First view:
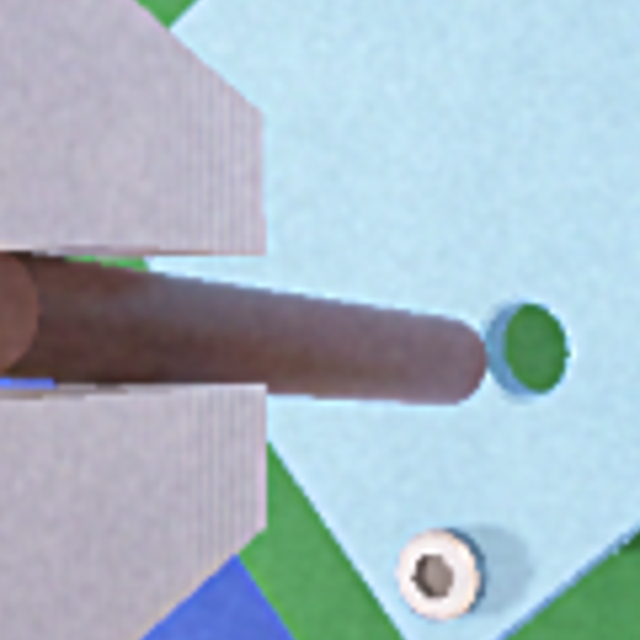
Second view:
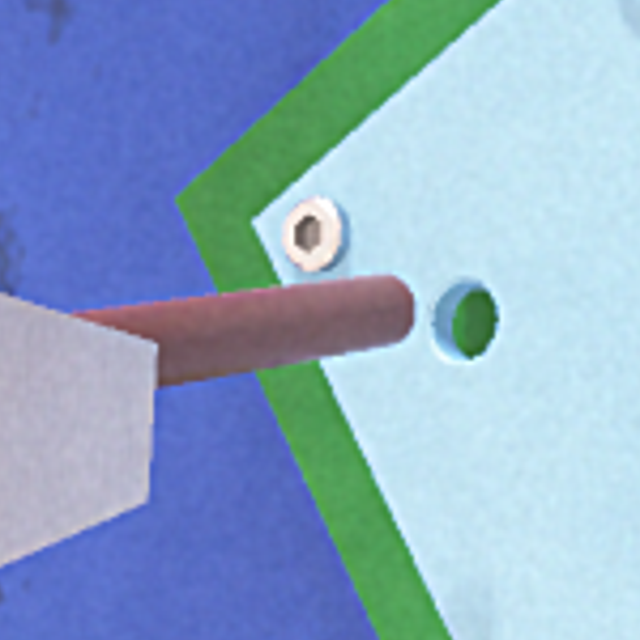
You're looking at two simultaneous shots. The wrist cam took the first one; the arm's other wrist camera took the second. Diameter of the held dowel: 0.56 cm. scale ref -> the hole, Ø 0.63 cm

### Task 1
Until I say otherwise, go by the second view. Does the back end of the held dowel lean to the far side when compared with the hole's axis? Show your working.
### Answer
If it were straight, the held dowel would be seen about 37° from end-on
It's seen about 30° from end-on
Its back end leans 37 - 30 = 7° to the near side, so its tip points to the far side
Answer: no

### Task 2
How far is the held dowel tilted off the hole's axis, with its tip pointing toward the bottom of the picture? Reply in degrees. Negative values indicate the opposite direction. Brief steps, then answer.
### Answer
Tip at (384, 310)
20 mm back along its center line: (235, 333)
If it were straight, that would be at (207, 286)
The difference has a component of 42.4 px toward the bottom of the picture
At about 14.7 px/mm, that's 42.4 / 14.7 = 2.9 mm
Its back end leans asin(2.9 / 20) = 8° that way, so its tip points toward the top of the picture
Answer: -8

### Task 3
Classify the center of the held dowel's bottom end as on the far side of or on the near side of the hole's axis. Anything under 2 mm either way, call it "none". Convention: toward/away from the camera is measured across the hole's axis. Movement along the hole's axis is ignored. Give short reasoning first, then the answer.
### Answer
The second view: tip at (384, 310), hole at (461, 321)
The first view: tip at (444, 361), hole at (523, 350)
Let g be the gap along the axis, d the offset away from the second view's camera, and s the offset downward in the second view
s ≈ 0.0 mm
In the second view it looks 5.8 mm out along the axis: 0.58 g + 0.82 d = 5.8
In the first view it looks -0.3 mm across the axis (down is positive): 0.97 d + 0.23 s = -0.3
Solving: g = 10.4 mm, d = -0.3 mm
Answer: none

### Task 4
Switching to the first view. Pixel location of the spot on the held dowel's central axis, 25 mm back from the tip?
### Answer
(281, 343)

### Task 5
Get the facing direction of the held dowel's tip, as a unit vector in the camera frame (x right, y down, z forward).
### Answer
[0.28, 0.03, 0.96]

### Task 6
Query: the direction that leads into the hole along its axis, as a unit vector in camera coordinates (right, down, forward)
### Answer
[0.42, -0.10, 0.90]

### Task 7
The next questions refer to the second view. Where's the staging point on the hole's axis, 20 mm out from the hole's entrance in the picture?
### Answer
(301, 299)

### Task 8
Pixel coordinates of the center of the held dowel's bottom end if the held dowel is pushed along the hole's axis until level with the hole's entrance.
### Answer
(464, 320)

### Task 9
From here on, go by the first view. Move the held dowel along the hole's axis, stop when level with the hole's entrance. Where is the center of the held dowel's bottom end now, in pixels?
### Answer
(522, 346)
